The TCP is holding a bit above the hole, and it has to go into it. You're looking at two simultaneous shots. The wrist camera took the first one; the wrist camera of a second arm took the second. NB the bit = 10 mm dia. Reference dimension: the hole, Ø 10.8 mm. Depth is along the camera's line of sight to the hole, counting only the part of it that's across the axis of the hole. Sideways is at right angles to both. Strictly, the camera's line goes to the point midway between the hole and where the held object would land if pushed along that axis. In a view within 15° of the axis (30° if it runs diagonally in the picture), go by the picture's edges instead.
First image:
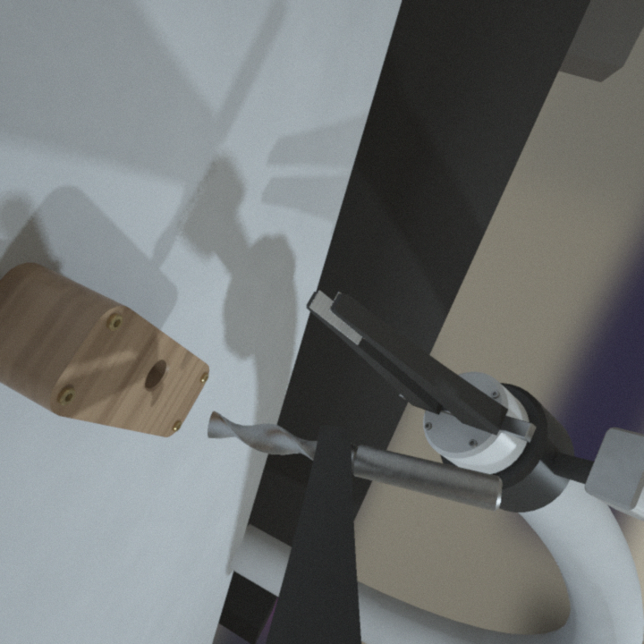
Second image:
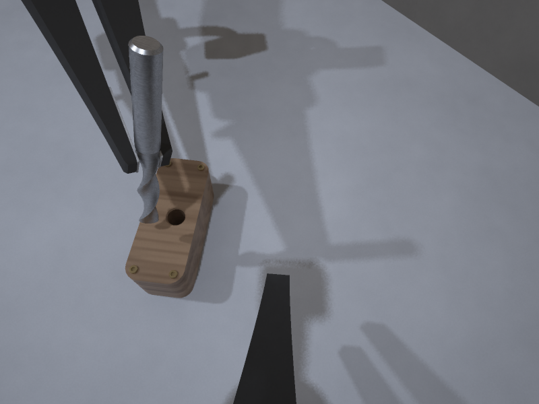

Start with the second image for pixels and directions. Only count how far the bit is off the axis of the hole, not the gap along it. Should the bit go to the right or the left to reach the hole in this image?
The right

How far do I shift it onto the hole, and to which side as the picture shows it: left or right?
14 mm to the right

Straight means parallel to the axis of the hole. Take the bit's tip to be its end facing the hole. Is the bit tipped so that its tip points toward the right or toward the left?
Its tip points toward the left.

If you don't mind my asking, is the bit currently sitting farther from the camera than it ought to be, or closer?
closer

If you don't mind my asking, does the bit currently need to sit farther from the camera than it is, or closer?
farther

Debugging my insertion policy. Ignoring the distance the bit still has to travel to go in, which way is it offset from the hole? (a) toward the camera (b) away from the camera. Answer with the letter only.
a
